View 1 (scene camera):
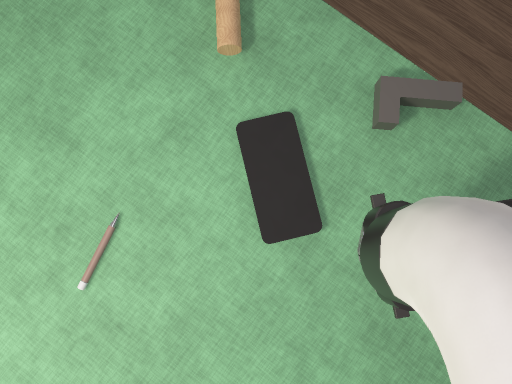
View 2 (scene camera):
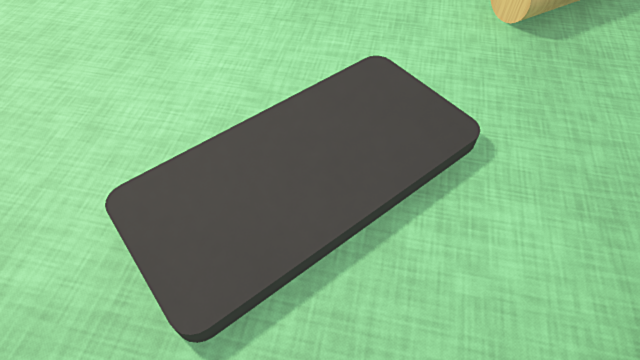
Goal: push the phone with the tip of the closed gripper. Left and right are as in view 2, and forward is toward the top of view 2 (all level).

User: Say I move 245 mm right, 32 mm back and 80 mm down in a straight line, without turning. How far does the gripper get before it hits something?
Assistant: About 230 mm
